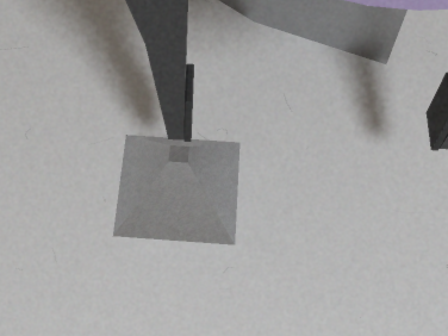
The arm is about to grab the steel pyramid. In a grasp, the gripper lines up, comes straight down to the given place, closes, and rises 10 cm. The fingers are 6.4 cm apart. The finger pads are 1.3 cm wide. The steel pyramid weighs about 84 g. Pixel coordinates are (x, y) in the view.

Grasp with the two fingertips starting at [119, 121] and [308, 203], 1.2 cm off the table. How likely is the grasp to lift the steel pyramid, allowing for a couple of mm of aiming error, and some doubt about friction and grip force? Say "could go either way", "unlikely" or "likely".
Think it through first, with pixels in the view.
Way in: clear.
The fingers overlap it by 0.8 cm from their tips.
They meet a corner or a slope.
That's too steep for friction to hold.
Answer: unlikely
